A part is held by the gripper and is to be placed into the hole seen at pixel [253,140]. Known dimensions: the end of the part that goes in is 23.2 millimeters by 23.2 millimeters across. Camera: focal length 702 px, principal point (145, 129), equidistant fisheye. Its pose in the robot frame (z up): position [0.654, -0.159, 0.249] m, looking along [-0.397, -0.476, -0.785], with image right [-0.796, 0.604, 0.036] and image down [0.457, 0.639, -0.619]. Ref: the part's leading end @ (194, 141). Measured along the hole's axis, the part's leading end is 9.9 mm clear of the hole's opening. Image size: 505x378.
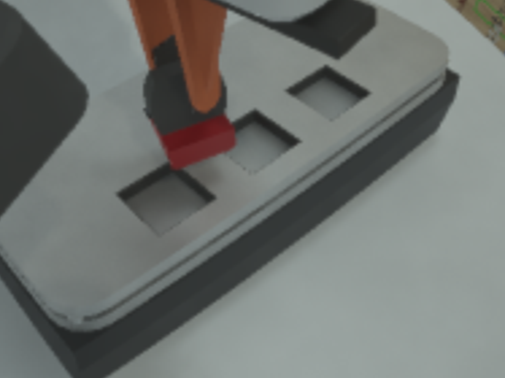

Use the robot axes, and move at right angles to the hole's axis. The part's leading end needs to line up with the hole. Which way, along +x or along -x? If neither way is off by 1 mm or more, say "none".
-x
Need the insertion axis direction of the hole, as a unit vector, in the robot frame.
[0.00, 0.21, -0.98]
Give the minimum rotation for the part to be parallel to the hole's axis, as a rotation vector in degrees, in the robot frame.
[0, -6, -1]
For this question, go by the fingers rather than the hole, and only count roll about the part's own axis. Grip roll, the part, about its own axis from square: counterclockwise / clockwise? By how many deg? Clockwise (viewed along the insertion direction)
clockwise, 26 degrees
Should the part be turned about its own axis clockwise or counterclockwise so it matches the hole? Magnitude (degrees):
counterclockwise, 20 degrees
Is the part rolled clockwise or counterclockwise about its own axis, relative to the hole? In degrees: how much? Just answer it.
clockwise, 20 degrees
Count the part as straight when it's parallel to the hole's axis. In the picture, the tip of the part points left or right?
right
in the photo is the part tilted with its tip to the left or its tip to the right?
right
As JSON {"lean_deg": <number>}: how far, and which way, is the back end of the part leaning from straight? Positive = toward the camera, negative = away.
{"lean_deg": 4}
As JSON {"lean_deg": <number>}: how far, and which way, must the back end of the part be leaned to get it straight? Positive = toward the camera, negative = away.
{"lean_deg": -4}
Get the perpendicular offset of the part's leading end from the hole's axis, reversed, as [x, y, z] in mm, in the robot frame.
[-23.2, 5.9, 1.3]
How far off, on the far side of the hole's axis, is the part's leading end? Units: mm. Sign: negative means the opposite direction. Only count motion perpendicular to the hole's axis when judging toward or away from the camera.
-11
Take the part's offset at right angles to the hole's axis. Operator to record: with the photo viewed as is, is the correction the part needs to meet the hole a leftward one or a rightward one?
Rightward
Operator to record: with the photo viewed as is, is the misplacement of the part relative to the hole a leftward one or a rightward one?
Leftward
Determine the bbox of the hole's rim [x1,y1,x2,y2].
[208, 110, 299, 172]
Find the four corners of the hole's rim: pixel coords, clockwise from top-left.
(208, 138), (254, 110), (299, 141), (252, 172)
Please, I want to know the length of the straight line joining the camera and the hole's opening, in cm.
26.0 cm
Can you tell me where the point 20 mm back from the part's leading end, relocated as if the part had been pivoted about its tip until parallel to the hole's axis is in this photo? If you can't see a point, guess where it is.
(191, 97)
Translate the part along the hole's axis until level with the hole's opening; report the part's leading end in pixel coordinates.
(195, 161)
